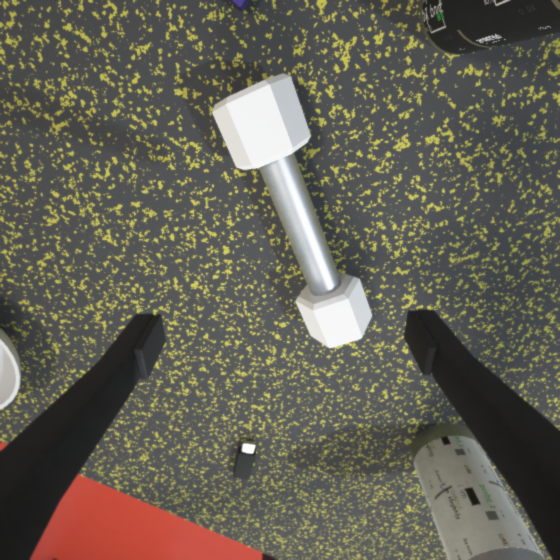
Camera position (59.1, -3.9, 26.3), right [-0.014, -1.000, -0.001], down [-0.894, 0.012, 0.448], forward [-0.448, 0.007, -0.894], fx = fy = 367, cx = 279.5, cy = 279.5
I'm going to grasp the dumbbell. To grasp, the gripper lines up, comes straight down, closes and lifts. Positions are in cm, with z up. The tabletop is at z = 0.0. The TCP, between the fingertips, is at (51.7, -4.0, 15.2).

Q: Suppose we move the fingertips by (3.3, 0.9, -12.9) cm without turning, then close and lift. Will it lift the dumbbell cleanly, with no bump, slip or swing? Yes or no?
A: No

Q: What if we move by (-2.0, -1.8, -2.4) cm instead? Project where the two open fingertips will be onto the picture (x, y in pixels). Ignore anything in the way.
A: (226, 333) and (423, 330)

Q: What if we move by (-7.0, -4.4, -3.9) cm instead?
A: (285, 393) and (446, 390)
